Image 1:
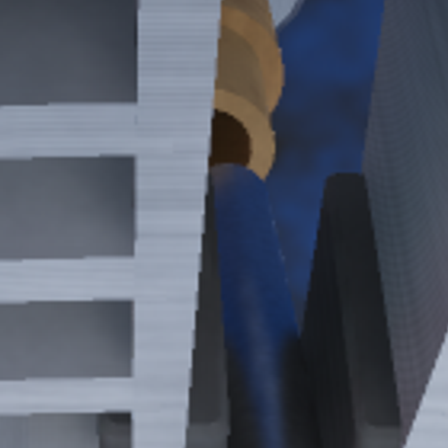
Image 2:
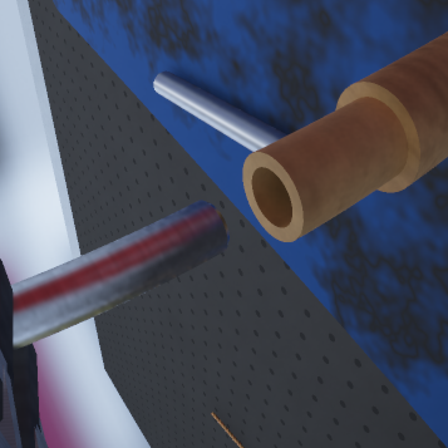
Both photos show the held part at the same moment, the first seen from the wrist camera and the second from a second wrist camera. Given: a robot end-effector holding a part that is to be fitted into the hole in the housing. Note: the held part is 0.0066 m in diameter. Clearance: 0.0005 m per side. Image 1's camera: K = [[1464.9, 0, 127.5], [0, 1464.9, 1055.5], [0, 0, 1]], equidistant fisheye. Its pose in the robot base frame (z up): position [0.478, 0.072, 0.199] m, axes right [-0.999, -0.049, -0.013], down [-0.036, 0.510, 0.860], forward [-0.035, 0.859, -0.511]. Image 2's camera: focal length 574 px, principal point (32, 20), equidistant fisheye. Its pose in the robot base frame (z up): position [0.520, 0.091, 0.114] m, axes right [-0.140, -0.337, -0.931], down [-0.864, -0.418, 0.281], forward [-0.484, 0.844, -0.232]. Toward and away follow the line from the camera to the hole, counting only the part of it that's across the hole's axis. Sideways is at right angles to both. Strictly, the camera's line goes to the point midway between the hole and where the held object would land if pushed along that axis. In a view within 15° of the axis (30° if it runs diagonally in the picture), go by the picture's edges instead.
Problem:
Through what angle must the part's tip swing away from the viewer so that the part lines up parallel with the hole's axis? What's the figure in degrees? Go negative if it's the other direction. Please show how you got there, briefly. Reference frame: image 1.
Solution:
Tip at (226, 196)
30 mm back along its center line: (257, 383)
If it were straight, that would be at (244, 392)
The difference has a component of 7.5 px toward the viewer
At about 12.57 px/mm, that's 7.5 / 12.57 = 0.6 mm
Its back end leans asin(0.6 / 30) = 1° that way, so its tip points away from the viewer
So: -1
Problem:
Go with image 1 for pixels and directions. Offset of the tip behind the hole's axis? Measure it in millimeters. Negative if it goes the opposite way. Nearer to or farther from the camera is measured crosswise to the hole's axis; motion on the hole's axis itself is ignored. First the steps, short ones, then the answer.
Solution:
Image 1: tip at (226, 196), hole at (205, 148)
Image 2: tip at (215, 223), hole at (271, 197)
Let g be the gap along the axis, d the offset away from image 1's camera, and s the offset to the right in image 1
s ≈ 1.4 mm
In image 1 it looks 4.1 mm out along the axis: 0.4 g + 0.91 d - 0.01 s = 4.1
In image 2 it looks 6.9 mm out along the axis: 0.87 g + 0.33 d + 0.36 s = 6.9
Solving: g = 6.8 mm, d = 1.5 mm
So: +1.5
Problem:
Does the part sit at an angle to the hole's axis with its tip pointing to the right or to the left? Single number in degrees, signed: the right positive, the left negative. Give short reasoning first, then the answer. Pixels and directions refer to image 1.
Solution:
Tip at (226, 196)
30 mm back along its center line: (257, 383)
If it were straight, that would be at (244, 392)
The difference has a component of 13.5 px to the right
At about 15.53 px/mm, that's 13.5 / 15.53 = 0.9 mm
Its back end leans asin(0.9 / 30) = 2° that way, so its tip points to the left
So: -2
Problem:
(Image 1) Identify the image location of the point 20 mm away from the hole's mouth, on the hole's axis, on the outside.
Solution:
(213, 254)
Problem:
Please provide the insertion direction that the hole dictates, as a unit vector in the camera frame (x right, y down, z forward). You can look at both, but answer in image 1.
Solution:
[0.01, -0.86, 0.51]
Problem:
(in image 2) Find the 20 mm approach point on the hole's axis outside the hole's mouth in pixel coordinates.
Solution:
(114, 272)
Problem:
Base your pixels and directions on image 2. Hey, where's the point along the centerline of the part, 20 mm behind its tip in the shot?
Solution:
(53, 301)
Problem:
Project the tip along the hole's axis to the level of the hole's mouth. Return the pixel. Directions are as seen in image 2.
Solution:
(262, 199)
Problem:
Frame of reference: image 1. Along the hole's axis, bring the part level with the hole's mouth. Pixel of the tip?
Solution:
(223, 163)
